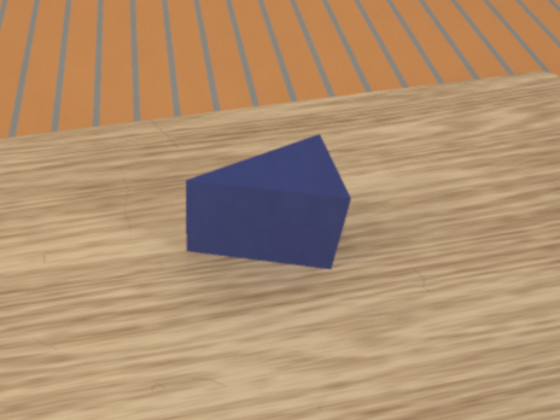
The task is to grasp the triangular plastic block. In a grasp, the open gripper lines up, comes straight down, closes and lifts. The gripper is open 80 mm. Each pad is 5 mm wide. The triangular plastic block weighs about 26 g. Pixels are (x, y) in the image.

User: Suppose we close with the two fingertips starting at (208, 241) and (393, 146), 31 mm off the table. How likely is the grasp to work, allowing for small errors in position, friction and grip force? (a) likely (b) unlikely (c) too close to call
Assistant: c
